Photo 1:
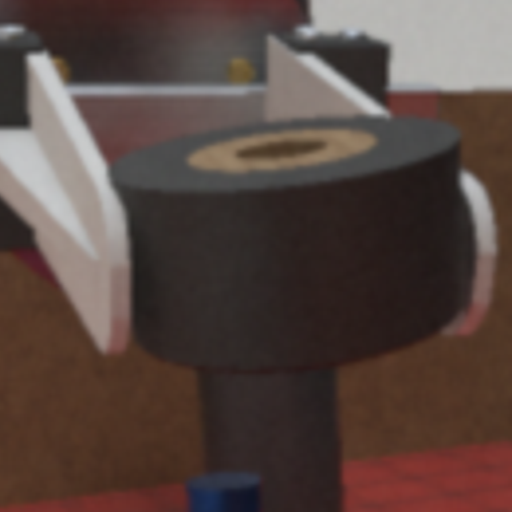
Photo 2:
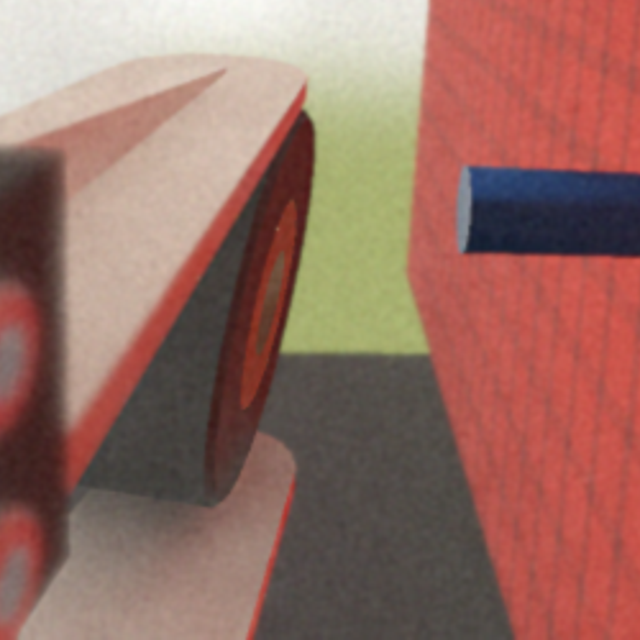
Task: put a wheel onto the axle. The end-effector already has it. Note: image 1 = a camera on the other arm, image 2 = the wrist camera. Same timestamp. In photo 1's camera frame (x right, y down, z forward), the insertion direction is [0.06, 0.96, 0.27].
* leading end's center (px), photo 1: [296, 317]
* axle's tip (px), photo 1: [223, 480]
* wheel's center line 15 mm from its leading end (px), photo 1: [285, 194]
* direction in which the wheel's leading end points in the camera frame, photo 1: [0.11, 0.88, 0.46]
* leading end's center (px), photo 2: [270, 302]
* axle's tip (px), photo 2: [463, 209]
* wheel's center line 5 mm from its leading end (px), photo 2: [222, 294]
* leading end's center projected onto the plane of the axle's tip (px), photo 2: [454, 305]
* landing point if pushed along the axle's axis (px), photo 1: [303, 470]
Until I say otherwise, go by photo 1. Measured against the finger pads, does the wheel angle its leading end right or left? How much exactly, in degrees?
8 deg right
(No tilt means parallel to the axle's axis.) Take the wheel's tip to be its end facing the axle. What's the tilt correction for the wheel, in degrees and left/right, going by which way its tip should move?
3° left
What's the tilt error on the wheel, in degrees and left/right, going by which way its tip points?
3° right
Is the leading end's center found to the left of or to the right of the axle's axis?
right
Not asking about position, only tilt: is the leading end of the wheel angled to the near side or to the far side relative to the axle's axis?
far side
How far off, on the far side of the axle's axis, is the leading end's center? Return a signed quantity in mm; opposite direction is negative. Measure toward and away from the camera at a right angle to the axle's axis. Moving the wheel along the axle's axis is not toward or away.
3.3
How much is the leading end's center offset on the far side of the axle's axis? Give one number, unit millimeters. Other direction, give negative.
3.3
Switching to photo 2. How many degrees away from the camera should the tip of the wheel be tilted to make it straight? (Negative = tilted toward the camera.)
8°
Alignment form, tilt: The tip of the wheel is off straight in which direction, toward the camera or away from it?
The tip is off straight by 8° toward the camera.
